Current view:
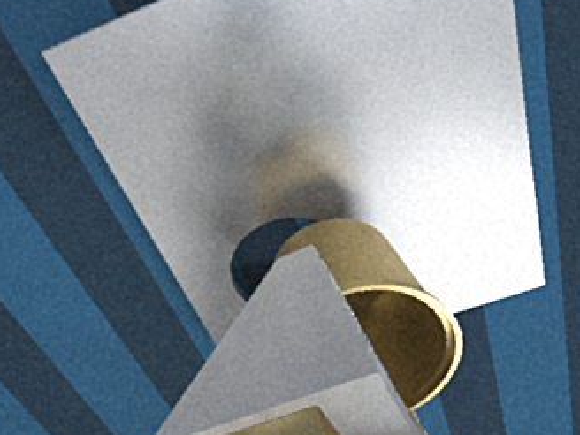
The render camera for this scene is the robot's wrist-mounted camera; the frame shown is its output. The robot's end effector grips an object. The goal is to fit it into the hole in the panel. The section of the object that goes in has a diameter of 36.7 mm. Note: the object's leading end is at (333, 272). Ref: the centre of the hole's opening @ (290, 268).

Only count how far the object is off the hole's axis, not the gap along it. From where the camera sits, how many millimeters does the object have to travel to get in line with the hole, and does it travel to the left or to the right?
13 mm, to the left
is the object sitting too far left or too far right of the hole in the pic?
too far right
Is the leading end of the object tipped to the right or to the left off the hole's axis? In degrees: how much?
Left, 1°
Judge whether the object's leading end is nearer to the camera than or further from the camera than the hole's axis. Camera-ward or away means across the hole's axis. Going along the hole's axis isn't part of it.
Nearer
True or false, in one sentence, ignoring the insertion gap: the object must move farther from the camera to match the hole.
True, it must move farther from the camera.
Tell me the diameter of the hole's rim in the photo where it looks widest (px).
121 px
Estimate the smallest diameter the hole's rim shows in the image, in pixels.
96 px
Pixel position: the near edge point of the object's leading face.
(321, 221)
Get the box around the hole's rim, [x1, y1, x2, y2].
[230, 217, 350, 314]
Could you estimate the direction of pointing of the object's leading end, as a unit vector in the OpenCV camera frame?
[-0.06, -0.47, 0.88]
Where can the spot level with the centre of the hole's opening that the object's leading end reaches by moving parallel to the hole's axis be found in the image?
(325, 247)
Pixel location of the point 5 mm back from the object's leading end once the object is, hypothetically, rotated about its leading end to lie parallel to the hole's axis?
(336, 283)
